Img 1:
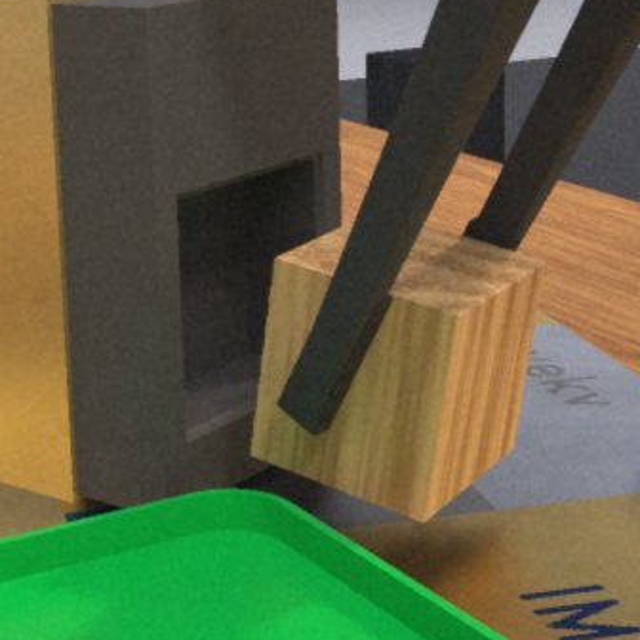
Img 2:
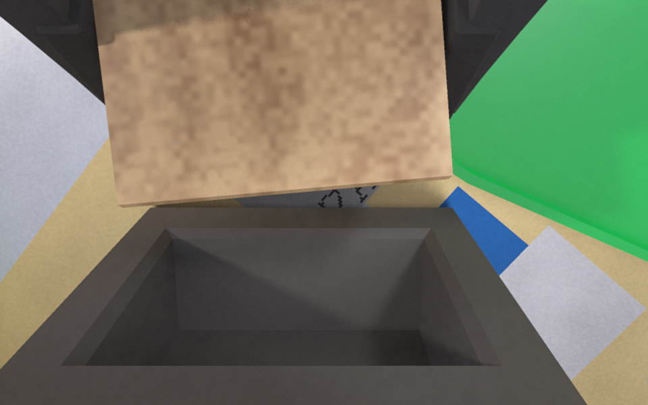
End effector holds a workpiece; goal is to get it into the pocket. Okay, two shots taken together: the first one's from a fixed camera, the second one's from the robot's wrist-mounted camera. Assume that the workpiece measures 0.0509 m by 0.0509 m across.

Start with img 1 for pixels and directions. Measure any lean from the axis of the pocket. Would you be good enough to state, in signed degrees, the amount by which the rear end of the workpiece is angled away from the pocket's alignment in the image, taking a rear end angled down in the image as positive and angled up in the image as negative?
+8°
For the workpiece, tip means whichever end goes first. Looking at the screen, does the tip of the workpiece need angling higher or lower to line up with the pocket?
Lower
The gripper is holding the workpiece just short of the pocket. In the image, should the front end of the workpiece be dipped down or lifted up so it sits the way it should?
down
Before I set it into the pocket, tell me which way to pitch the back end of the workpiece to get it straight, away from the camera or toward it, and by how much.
Toward the camera by 8°
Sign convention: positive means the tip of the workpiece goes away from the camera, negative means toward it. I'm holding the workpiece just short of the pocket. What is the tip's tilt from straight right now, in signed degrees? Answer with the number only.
-8
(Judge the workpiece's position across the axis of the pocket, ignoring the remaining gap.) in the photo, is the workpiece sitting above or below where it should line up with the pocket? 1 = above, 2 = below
2
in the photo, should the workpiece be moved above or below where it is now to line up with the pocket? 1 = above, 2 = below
1
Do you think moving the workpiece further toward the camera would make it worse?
No
